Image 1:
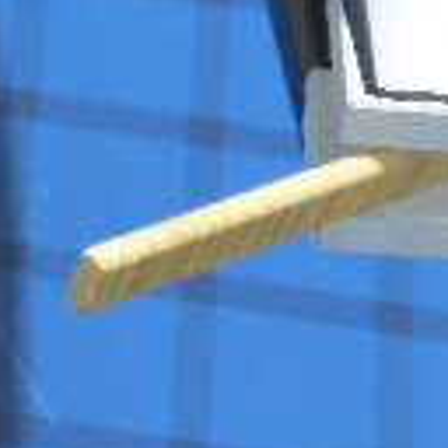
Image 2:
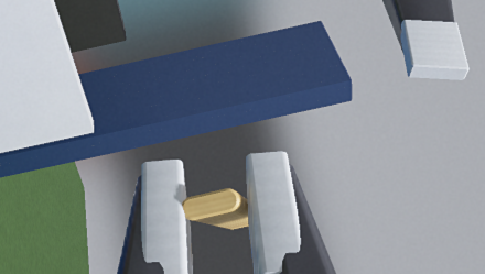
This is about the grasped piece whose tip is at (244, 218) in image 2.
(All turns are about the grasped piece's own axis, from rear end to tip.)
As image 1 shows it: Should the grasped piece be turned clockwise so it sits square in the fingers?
no
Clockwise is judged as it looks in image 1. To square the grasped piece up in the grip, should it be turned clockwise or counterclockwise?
counterclockwise
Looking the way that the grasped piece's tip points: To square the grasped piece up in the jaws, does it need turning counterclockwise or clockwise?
clockwise
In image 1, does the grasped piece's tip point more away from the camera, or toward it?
toward
